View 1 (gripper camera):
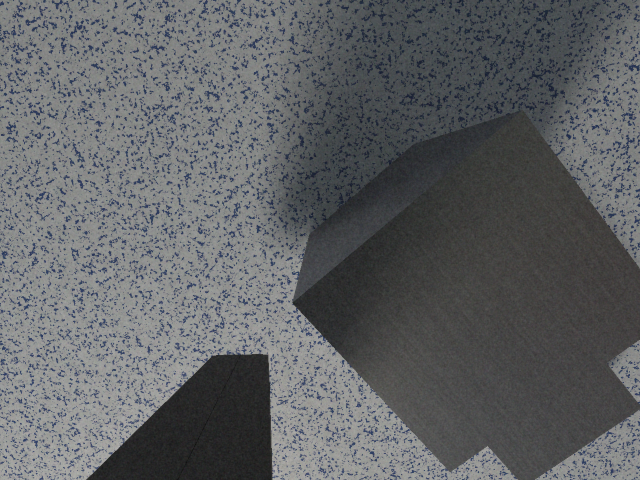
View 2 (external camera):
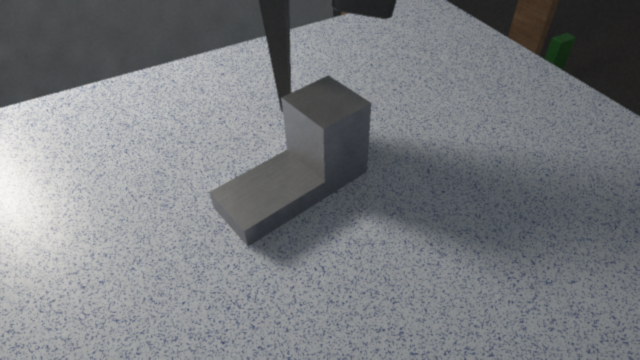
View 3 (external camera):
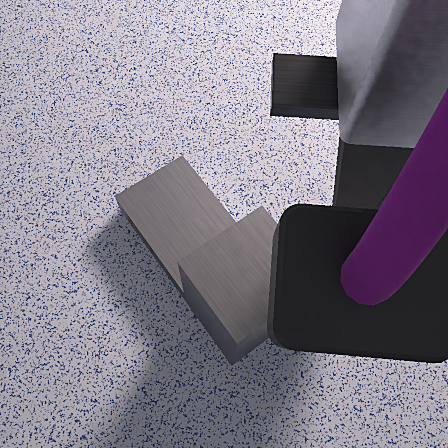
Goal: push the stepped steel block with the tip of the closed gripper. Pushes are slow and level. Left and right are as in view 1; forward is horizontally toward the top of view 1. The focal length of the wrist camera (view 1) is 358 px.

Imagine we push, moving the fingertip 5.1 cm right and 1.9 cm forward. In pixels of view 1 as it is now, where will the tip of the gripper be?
[415, 304]

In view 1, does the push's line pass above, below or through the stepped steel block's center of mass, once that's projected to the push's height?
Through it

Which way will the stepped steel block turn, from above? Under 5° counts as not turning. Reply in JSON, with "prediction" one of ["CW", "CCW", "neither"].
{"prediction": "neither"}
